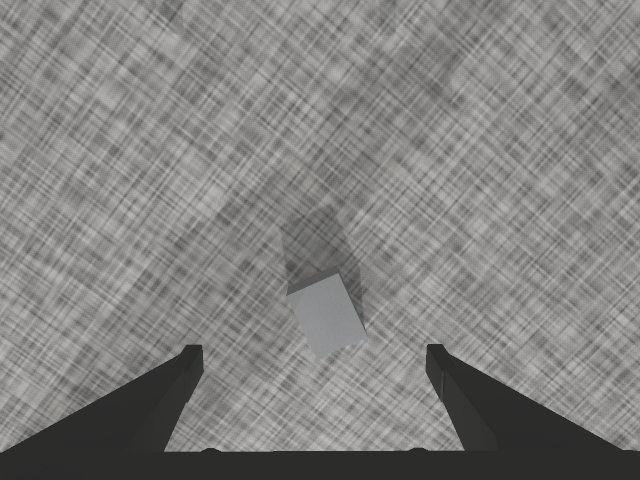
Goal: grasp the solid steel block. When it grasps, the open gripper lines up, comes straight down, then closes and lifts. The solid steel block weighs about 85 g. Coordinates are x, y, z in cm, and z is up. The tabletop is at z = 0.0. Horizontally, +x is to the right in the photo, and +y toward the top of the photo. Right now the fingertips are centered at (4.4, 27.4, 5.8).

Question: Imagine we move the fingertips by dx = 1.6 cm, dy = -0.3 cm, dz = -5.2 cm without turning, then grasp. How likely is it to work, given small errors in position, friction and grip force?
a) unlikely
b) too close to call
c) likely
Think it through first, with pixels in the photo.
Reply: Open fingertips: (269, 311) and (432, 311)
Their height above the table: 0.6 cm
Way in: clear.
The fingers overlap it by 0.9 cm from their tips.
Width at the pads: 2.7 cm
Once gripped, the pads press on it about 10° from head-on.
Weight: about 85 g
Center of mass: (326, 311), 0.1 cm horizontally from the middle of where it's gripped
The pads can hold that.
Answer: c

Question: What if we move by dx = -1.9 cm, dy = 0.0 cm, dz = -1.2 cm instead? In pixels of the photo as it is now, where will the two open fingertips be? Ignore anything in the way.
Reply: (157, 343) and (363, 343)

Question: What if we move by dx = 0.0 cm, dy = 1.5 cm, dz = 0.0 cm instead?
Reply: (201, 315) and (427, 315)

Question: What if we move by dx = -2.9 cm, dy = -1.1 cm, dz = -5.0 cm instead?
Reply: (167, 331) and (332, 331)

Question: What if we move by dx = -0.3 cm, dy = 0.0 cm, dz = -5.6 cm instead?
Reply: (227, 303) and (388, 302)
